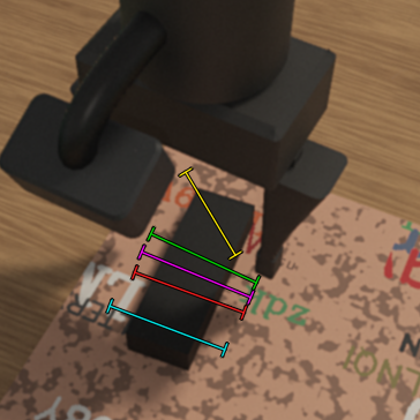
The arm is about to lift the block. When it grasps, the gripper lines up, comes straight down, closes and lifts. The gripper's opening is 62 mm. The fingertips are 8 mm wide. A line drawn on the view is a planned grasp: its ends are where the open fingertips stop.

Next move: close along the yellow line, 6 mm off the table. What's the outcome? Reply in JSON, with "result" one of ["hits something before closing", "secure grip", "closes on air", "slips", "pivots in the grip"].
{"result": "hits something before closing"}
